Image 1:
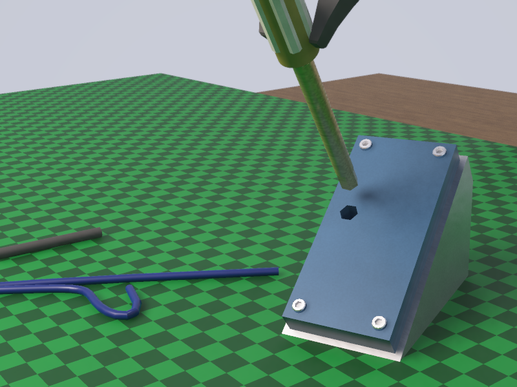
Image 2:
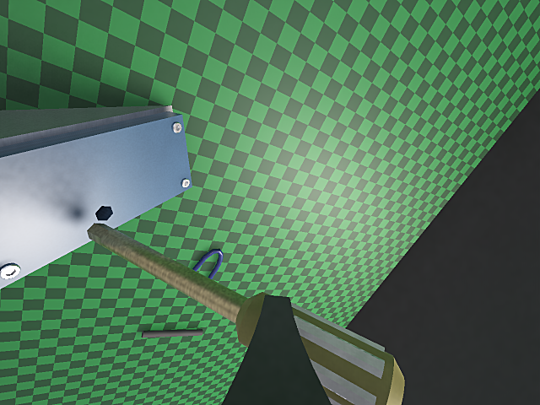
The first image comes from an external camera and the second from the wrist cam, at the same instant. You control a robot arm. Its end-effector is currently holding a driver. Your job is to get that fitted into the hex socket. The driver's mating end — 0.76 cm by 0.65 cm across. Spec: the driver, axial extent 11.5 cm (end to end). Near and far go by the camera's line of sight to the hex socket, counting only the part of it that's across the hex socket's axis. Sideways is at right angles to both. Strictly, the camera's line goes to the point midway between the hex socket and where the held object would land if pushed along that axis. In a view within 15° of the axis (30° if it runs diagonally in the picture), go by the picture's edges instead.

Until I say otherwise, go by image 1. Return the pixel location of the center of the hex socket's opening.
[348, 212]
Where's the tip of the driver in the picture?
[349, 183]
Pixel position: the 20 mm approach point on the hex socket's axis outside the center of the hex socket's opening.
[336, 183]
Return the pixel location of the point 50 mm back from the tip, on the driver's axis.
[318, 103]
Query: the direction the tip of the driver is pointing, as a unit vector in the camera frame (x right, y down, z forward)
[0.31, 0.56, 0.76]
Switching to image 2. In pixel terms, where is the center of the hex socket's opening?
[104, 213]
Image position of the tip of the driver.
[95, 230]
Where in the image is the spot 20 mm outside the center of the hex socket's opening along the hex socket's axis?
[132, 229]
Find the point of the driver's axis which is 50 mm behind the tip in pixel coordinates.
[185, 279]
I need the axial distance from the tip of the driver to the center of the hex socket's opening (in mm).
8.4 mm
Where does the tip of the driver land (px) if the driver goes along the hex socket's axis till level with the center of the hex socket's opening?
[84, 223]
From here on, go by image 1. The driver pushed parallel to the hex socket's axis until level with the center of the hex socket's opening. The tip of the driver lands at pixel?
[354, 196]
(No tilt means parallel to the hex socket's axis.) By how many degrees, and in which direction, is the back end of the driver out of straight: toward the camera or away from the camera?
2.6°, toward the camera
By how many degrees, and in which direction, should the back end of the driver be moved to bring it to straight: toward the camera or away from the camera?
2.6°, away from the camera
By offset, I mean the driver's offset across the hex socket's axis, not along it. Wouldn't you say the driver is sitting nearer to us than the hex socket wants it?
No
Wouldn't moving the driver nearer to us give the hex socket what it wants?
Yes
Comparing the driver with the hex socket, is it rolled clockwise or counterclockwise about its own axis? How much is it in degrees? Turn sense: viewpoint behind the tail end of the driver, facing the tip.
clockwise, 6.4°
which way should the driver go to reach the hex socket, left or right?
left
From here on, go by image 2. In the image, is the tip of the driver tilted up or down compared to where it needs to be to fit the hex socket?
down
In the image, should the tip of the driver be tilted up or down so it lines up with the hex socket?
up
